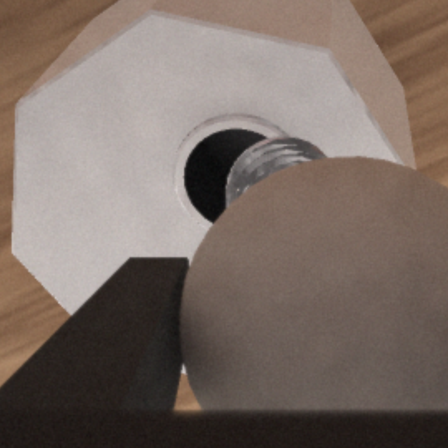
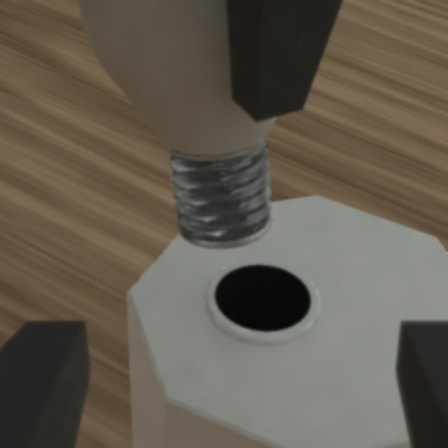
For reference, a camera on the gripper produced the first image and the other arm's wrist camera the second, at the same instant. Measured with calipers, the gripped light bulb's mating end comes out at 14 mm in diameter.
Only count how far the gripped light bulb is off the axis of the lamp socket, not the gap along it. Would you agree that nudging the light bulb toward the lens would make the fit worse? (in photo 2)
No

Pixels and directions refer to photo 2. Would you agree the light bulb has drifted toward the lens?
No

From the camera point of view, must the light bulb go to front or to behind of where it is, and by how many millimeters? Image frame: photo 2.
To front, 3.0 mm

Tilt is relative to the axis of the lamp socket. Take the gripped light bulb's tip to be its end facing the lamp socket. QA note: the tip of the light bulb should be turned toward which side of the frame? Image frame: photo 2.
Left

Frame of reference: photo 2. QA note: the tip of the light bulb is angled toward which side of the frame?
Right

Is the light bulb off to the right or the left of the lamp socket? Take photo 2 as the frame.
It's off to the left.

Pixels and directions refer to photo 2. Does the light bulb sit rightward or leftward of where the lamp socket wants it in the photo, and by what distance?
Leftward, 6.5 mm

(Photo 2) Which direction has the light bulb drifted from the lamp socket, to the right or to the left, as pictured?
It has drifted to the left.

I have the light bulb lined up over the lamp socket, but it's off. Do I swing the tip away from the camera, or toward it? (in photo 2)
Away from the camera.

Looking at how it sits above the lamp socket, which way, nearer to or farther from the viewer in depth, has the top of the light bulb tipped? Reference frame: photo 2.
Away from the viewer

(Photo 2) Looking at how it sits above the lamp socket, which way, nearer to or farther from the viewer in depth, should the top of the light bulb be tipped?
Toward the viewer
